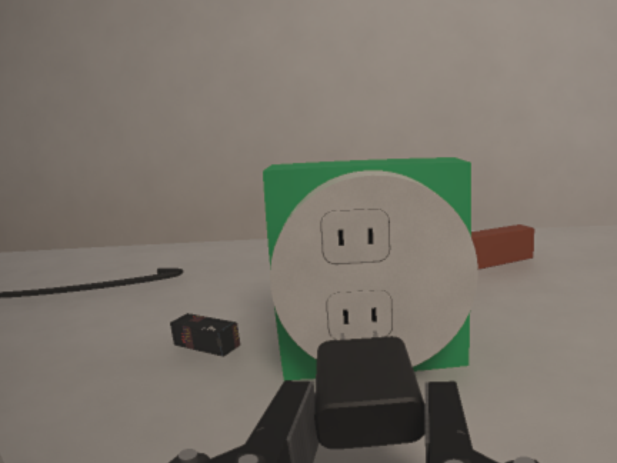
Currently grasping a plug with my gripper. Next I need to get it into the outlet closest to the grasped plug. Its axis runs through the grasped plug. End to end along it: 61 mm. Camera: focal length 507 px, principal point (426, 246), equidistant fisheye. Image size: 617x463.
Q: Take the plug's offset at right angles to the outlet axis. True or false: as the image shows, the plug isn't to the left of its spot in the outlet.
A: False

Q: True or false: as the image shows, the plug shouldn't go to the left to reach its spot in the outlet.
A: True

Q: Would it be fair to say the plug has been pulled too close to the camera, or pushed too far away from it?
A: pulled
